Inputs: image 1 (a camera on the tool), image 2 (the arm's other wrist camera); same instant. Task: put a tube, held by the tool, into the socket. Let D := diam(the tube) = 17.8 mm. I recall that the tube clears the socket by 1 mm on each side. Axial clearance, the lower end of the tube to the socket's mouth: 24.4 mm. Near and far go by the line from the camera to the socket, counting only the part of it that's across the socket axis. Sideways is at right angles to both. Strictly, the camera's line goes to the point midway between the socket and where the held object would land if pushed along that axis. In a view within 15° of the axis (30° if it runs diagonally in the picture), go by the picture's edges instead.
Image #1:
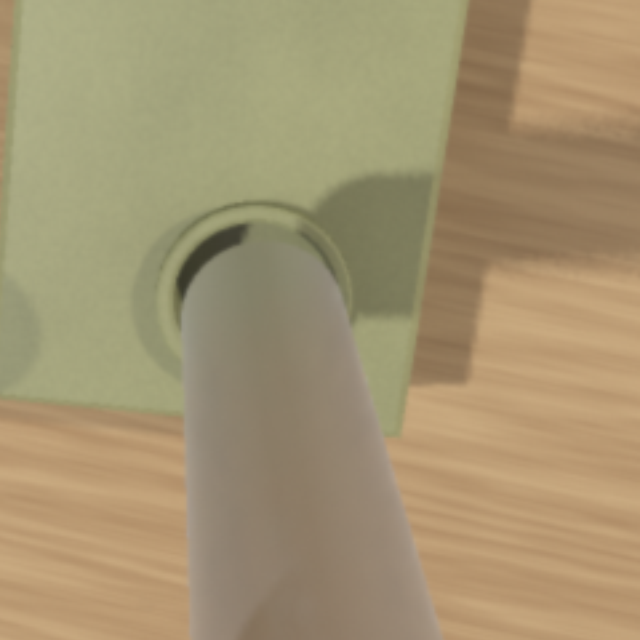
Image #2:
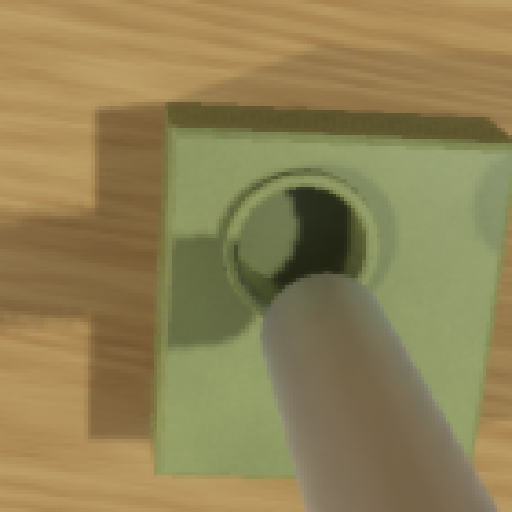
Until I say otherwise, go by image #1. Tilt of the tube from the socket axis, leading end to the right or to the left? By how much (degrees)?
1° left

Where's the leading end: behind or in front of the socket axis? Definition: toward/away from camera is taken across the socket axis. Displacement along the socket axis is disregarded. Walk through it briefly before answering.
Image #1: leading end at x=262, y=318, socket at x=253, y=302
Image #2: leading end at x=324, y=335, socket at x=303, y=251
Let g be the gap along the axis, d the offset away from image #1's camera, and s the offset to the right in image #1
s ≈ 0.8 mm
In image #1 it looks 1.9 mm out along the axis: 0.27 g + 0.96 d - 0.01 s = 1.9
In image #2 it looks 11.7 mm out along the axis: 0.3 g - 0.91 d - 0.27 s = 11.7
Solving: g = 24.7 mm, d = -5.0 mm
So: in front

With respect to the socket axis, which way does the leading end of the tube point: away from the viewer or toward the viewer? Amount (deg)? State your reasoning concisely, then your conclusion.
Leading end at x=262, y=318
50 mm back along its center line: x=291, y=503
If it were straight, that would be at x=281, y=485
The difference has a component of 19.8 px away from the viewer
At about 10.99 px/mm, that's 19.8 / 10.99 = 1.8 mm
Its rear end leans asin(1.8 / 50) = 2° that way, so its leading end points toward the viewer
So: 2° toward

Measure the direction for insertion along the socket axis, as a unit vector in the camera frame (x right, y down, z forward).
[0.11, -0.34, 0.93]

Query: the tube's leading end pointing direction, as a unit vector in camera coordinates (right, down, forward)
[0.09, -0.38, 0.92]

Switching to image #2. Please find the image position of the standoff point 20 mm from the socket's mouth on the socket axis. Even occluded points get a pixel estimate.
x=321, y=291

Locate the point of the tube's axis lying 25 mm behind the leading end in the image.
x=349, y=396

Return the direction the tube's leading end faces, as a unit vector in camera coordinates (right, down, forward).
[-0.06, -0.39, 0.92]

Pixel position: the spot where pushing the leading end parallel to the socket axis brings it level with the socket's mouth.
x=301, y=283

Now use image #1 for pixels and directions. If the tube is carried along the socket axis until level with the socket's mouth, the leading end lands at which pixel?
x=256, y=262
